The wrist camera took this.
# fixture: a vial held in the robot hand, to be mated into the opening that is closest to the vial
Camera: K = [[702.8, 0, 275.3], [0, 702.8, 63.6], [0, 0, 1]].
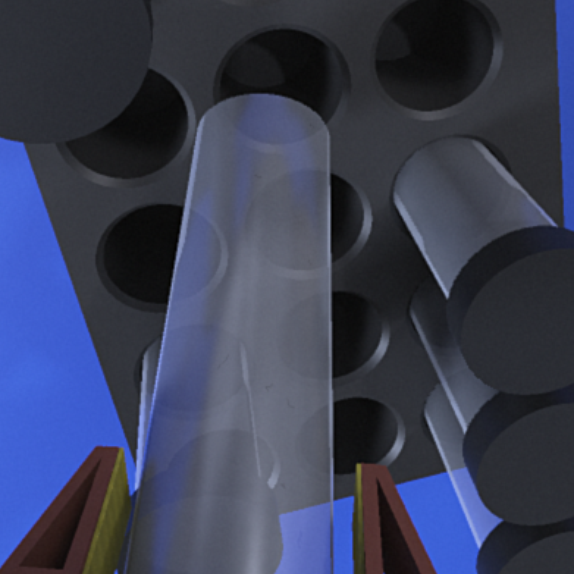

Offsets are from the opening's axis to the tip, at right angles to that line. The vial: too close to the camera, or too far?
Too far
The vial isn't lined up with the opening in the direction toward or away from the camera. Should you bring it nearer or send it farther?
Nearer
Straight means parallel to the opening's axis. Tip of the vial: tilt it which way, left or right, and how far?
15.7° to the left
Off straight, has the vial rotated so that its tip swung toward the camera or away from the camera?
Toward the camera
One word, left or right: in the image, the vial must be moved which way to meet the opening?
right
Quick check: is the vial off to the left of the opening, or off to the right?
It's off to the left.
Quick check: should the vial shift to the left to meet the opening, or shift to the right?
It should shift to the right.
